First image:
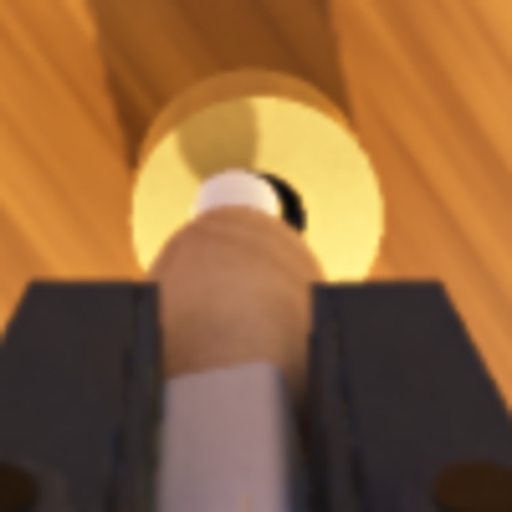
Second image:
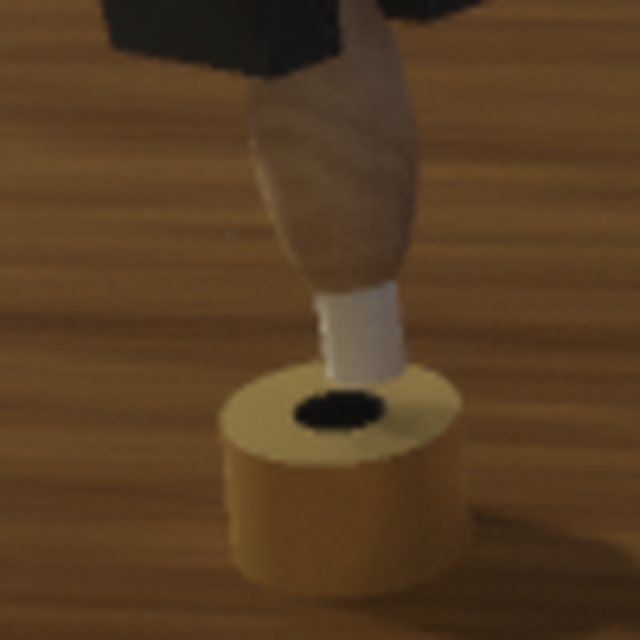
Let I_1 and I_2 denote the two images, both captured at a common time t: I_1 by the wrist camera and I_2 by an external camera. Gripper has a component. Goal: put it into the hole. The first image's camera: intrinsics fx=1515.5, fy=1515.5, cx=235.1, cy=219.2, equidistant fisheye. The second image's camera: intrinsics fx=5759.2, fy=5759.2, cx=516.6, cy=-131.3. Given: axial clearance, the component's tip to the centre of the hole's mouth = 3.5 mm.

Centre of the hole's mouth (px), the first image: (257, 220)
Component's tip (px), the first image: (235, 210)
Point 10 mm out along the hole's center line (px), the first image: (263, 255)
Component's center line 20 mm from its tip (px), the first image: (235, 321)
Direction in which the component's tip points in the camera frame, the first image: [0.00, -0.39, 0.92]
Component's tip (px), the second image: (367, 373)
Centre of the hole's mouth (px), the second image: (340, 411)
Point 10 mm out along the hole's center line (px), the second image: (331, 308)
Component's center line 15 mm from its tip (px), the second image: (344, 211)
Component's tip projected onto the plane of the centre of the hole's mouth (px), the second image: (370, 409)
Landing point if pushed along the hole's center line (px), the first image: (234, 199)
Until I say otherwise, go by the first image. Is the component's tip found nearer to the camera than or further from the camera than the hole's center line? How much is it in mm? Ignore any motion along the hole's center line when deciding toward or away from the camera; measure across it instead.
Nearer, 2.1 mm
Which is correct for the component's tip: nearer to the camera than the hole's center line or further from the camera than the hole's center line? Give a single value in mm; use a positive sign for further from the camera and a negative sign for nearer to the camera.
-2.1
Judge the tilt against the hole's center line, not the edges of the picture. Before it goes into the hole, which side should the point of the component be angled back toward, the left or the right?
It should be angled back toward the left.
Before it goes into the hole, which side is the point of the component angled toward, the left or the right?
It's angled toward the right.
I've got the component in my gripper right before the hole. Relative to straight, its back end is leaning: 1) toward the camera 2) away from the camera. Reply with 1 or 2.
2
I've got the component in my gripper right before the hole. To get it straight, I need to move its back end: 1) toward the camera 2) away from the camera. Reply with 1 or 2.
1
